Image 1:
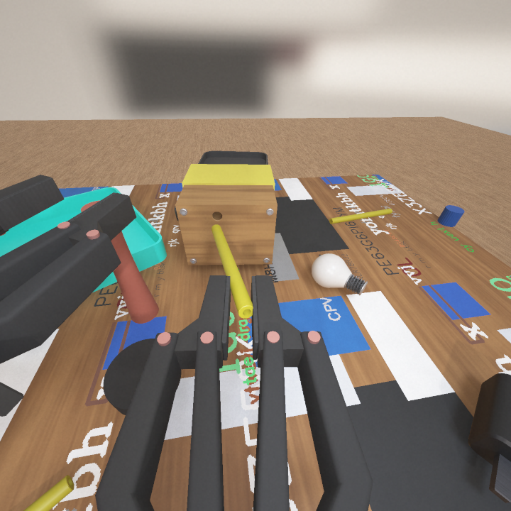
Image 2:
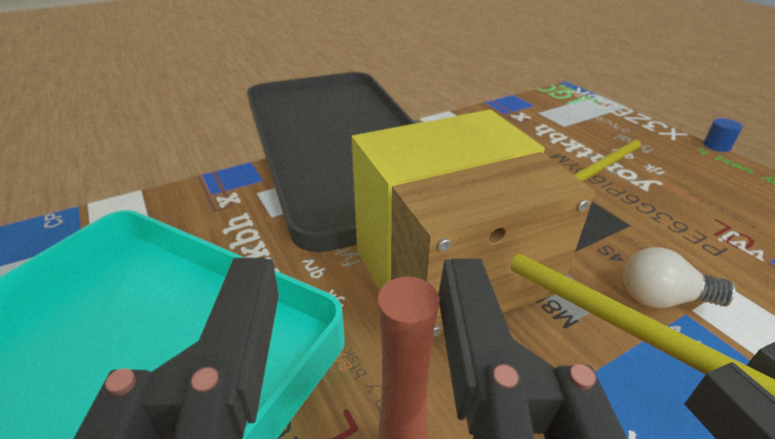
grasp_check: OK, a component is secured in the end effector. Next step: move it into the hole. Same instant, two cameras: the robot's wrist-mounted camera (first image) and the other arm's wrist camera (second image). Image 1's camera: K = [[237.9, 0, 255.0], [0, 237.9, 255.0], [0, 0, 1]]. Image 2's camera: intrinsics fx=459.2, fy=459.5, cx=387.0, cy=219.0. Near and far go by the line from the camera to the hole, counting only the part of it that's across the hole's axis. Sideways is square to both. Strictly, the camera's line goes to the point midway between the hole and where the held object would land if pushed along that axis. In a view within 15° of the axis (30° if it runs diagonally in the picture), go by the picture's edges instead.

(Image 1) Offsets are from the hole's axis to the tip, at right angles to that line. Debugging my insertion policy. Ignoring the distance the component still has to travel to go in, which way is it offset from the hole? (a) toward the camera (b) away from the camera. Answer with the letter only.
b
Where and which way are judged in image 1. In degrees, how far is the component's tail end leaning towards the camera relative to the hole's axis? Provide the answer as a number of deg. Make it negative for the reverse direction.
13
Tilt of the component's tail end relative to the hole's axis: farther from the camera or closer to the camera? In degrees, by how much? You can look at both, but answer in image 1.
closer, 13°
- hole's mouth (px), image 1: x=217, y=216
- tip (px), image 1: x=216, y=229
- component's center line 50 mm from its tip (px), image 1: x=228, y=262
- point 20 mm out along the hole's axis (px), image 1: x=214, y=230
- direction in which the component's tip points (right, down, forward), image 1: [-0.28, -0.48, 0.83]
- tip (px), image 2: x=516, y=262
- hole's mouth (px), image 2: x=497, y=236
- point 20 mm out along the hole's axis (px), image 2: x=528, y=268
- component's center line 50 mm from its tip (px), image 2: x=649, y=330
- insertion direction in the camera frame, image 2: [-0.39, -0.56, 0.73]
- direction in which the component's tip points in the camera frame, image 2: [-0.59, -0.34, 0.73]
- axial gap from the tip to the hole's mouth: 13.6 mm
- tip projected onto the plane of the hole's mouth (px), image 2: x=496, y=241
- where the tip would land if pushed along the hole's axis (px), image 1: x=217, y=219
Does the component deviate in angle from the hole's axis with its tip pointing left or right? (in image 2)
left
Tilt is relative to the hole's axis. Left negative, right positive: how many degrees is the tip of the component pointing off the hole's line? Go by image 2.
-17°
